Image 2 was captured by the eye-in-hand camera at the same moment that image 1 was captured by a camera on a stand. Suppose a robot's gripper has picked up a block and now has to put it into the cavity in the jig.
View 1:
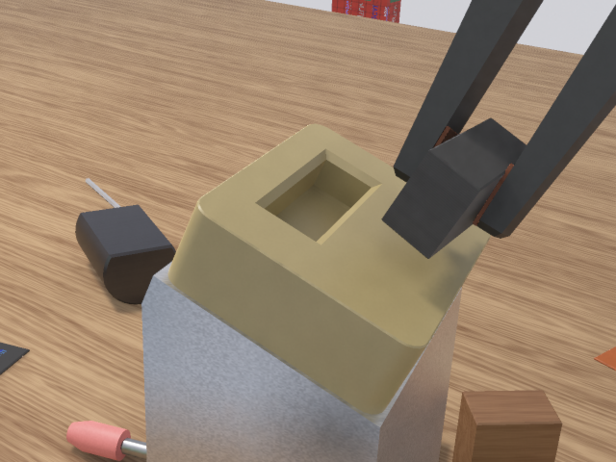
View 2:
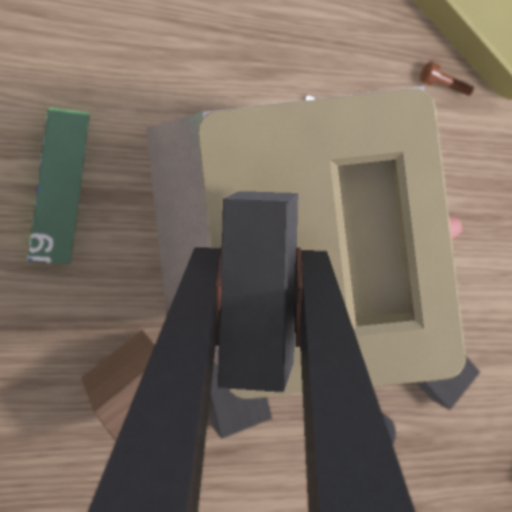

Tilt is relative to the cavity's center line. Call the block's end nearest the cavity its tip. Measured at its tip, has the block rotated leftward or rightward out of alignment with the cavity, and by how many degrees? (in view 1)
Leftward, 5°
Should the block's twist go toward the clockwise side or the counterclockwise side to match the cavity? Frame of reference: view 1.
counterclockwise
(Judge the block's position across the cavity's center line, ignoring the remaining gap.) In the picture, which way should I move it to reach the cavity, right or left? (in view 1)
left
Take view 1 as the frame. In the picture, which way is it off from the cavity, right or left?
right
